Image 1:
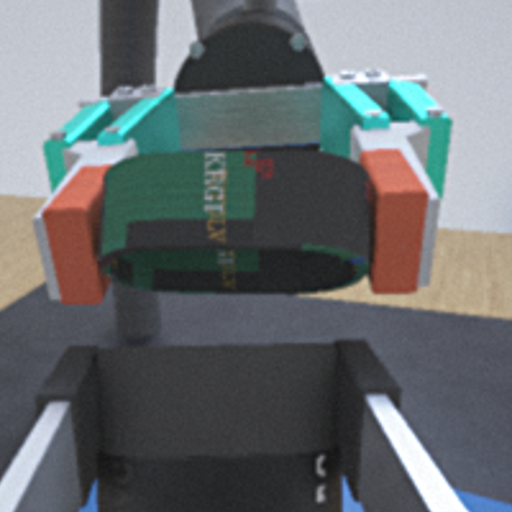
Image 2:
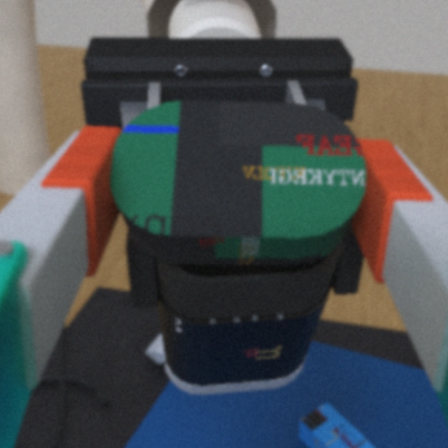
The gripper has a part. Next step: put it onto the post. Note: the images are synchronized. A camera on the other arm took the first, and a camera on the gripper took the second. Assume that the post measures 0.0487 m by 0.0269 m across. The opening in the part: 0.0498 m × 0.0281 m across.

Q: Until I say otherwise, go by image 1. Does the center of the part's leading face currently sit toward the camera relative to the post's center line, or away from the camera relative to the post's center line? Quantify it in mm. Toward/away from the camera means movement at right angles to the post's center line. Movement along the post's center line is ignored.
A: Toward, 1 mm
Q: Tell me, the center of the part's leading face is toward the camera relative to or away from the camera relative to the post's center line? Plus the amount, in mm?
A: Toward, 1 mm
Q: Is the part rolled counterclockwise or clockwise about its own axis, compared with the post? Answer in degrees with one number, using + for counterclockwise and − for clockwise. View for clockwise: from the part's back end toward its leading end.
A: -5
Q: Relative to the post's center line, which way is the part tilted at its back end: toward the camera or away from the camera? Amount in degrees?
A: Away, 10 degrees
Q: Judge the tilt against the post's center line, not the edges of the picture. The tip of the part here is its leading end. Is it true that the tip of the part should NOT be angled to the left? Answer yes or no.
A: yes
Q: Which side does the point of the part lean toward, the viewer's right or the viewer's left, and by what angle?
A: The viewer's left, 3°
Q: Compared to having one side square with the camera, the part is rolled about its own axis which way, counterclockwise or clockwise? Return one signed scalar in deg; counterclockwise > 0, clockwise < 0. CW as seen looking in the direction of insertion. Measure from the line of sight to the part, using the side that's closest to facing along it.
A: -4
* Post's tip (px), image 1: [215, 345]
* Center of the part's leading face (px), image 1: [231, 273]
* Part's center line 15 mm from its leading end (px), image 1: [234, 201]
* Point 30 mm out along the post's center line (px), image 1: [212, 196]
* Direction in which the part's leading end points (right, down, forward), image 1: [-0.04, 0.99, -0.09]
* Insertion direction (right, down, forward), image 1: [0.02, 1.00, 0.09]
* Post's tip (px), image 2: [250, 233]
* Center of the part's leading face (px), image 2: [239, 199]
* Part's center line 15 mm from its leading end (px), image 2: [239, 170]
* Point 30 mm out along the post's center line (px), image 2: [259, 160]
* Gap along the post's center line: 15 mm
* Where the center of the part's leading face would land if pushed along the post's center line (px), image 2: [236, 232]
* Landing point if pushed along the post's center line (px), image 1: [233, 345]
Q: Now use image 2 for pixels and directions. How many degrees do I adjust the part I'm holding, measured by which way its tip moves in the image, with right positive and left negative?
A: -2°
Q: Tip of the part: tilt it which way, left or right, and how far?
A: 2° to the left
